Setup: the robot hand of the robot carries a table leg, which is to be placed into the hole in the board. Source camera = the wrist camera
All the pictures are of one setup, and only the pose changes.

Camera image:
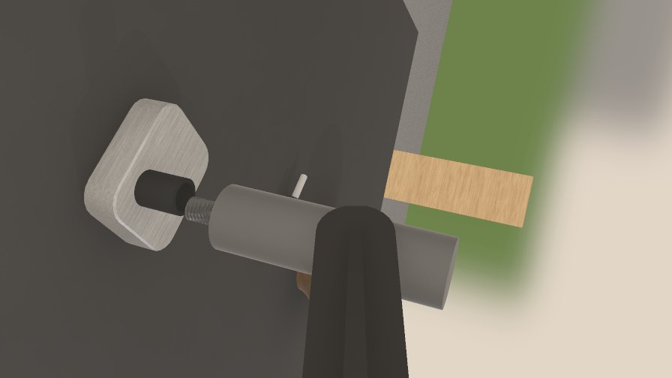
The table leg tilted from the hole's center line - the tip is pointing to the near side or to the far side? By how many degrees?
0 degrees

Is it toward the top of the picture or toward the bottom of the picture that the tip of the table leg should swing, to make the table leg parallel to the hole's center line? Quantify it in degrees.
0 degrees

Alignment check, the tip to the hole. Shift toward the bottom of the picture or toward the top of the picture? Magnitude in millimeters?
up, 2.7 mm
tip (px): (191, 208)
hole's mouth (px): (184, 197)

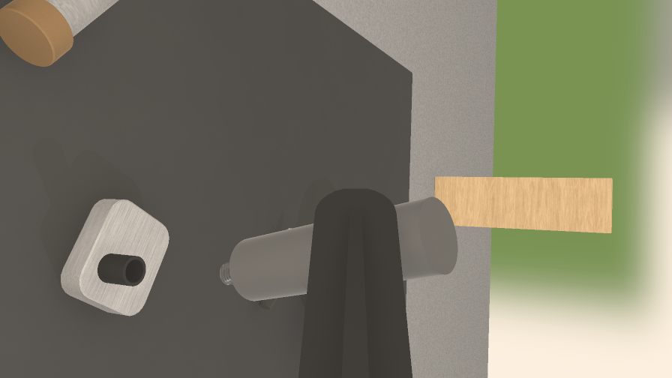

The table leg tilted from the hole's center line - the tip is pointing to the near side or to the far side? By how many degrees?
far side, 14 degrees

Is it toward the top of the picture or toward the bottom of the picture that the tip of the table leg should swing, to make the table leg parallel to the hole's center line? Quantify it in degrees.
up, 11 degrees

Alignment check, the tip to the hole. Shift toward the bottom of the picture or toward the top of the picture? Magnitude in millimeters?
down, 2.8 mm
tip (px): (227, 273)
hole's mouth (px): (134, 271)

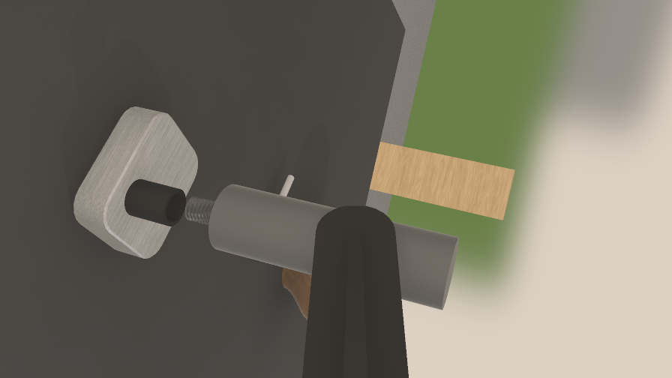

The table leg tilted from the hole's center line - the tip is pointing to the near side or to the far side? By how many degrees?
far side, 2 degrees

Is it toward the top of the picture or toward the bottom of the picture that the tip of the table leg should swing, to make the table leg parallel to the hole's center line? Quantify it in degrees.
up, 1 degree

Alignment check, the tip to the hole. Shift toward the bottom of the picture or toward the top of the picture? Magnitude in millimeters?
down, 1.2 mm
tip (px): (191, 208)
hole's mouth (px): (175, 207)
